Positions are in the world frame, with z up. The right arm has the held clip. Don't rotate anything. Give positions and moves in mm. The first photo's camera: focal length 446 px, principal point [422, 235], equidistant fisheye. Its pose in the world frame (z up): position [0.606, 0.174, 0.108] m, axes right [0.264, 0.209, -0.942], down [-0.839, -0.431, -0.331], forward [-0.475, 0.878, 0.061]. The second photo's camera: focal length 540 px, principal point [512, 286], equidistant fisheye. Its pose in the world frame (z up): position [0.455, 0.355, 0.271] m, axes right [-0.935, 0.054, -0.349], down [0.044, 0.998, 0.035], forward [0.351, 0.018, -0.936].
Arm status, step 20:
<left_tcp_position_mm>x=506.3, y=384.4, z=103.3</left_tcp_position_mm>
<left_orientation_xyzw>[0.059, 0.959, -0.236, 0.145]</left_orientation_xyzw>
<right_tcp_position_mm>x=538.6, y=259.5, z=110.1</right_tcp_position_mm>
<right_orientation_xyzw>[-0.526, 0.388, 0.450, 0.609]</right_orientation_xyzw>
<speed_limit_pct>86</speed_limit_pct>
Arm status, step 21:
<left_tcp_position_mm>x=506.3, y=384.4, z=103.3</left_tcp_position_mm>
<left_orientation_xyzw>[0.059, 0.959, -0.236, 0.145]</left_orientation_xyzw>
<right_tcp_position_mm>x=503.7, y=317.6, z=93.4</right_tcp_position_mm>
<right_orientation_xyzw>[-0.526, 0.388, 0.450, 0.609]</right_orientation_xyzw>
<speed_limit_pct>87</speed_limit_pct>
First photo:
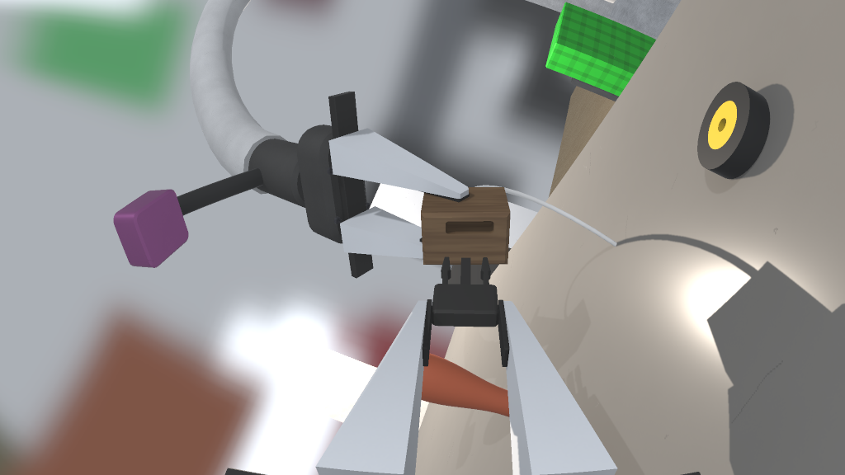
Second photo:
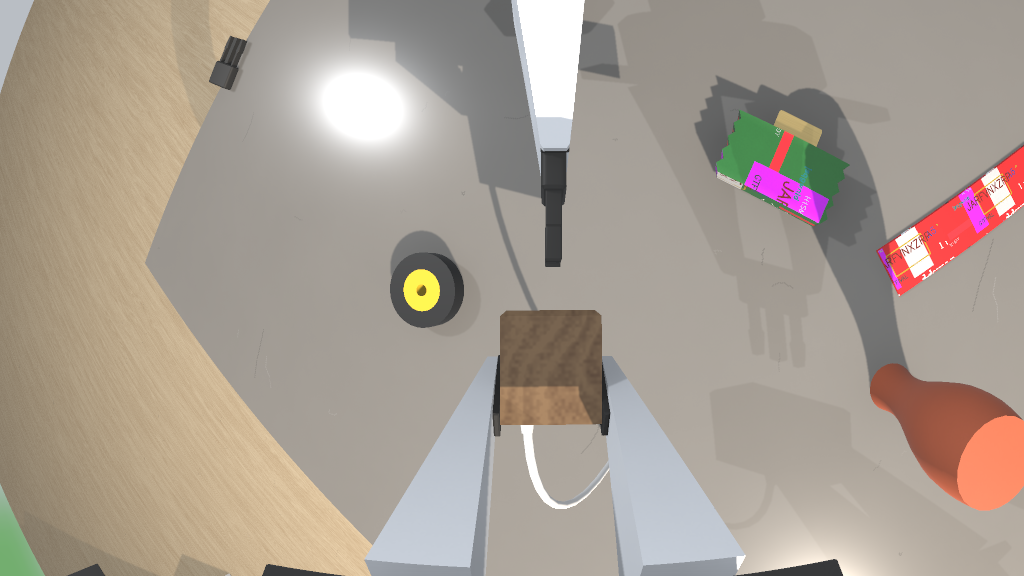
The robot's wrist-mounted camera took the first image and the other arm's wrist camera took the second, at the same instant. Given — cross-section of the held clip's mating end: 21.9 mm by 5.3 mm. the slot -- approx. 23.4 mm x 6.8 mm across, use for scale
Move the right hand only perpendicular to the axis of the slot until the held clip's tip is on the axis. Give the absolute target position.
x=512.8, y=317.5, z=94.1

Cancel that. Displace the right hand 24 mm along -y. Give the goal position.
x=503.7, y=293.6, z=93.4
